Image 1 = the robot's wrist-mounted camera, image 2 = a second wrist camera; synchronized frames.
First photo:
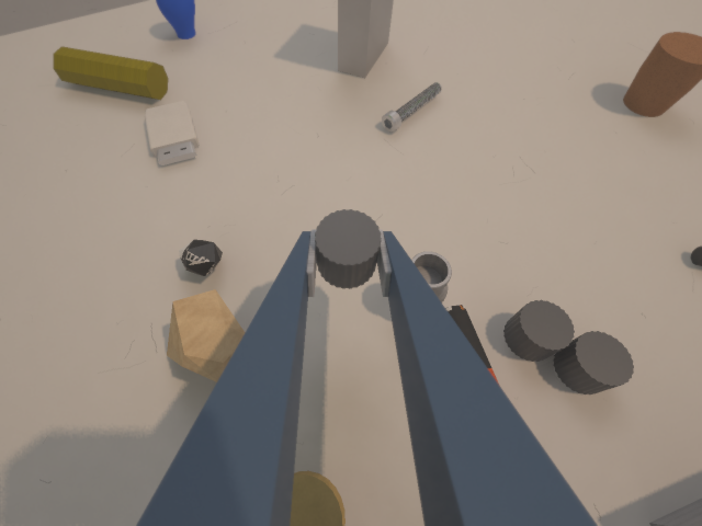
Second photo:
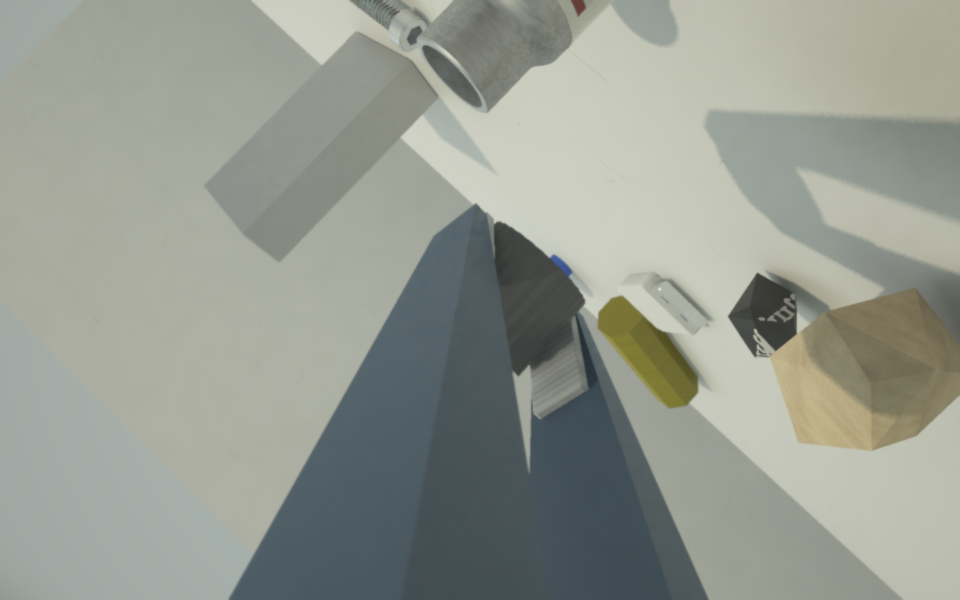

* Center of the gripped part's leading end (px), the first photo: [346, 262]
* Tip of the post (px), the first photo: [430, 268]
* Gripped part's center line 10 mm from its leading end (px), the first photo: [347, 248]
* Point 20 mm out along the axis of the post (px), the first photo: [443, 242]
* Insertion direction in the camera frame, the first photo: [0.00, 0.52, 0.86]
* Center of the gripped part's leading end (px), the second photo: [540, 262]
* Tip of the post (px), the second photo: [452, 77]
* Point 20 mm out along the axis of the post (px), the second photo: [369, 161]
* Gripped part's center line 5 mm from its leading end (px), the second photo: [521, 282]
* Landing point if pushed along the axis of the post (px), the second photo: [581, 218]
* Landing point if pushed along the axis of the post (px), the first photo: [345, 275]
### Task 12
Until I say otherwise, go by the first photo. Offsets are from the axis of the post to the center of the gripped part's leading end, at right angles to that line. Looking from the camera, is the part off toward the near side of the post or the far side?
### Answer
Near side
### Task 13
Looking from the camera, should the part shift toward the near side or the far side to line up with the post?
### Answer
Far side
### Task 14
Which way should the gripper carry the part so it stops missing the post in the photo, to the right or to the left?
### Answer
It should carry it to the right.
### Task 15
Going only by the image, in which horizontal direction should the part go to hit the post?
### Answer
Rightward
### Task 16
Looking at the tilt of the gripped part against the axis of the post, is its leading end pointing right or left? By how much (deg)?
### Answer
0.4 deg left
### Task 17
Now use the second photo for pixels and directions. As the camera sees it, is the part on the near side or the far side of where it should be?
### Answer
the far side
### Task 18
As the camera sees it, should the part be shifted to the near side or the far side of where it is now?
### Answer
the near side
